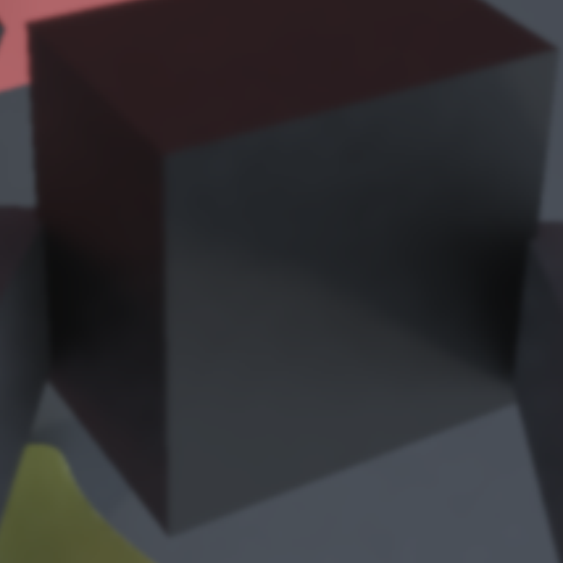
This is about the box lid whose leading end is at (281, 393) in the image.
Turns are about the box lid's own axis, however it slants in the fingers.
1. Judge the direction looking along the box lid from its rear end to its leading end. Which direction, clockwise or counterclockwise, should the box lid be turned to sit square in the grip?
Clockwise
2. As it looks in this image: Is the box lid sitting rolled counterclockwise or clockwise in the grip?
Counterclockwise
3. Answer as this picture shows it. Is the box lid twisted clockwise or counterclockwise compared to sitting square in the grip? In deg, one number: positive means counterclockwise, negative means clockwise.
32
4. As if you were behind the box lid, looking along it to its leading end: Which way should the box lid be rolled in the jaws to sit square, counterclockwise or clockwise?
Clockwise
